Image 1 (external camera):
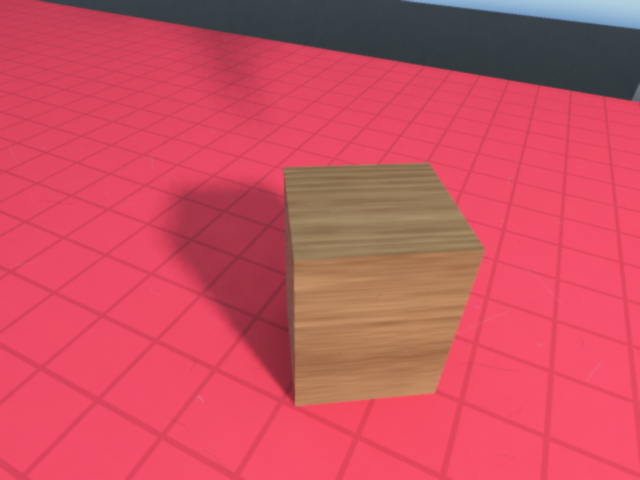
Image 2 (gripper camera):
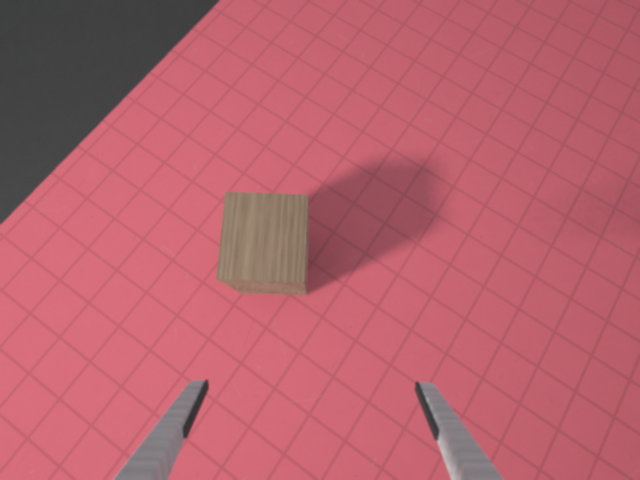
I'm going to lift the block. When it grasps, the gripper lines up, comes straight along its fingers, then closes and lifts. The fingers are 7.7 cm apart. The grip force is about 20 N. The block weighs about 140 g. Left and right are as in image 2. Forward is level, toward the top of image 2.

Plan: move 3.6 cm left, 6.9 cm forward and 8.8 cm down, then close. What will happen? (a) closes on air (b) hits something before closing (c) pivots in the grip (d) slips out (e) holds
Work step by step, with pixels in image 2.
Open fingertips: [201, 254] and [317, 255]
Their height above the table: 6.1 cm
Way in: clear.
The fingers overlap it by 1.9 cm from their tips.
Width at the pads: 5.3 cm
Once gripped, the pads press on it head-on.
Weight: about 140 g
Center of mass: [270, 249]
The pads can hold that.
Answer: e

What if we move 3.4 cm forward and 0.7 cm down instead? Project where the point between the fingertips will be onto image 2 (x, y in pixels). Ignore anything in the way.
[312, 294]

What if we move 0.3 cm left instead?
[305, 384]

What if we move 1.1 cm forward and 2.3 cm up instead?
[312, 357]

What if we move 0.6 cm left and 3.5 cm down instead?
[300, 374]
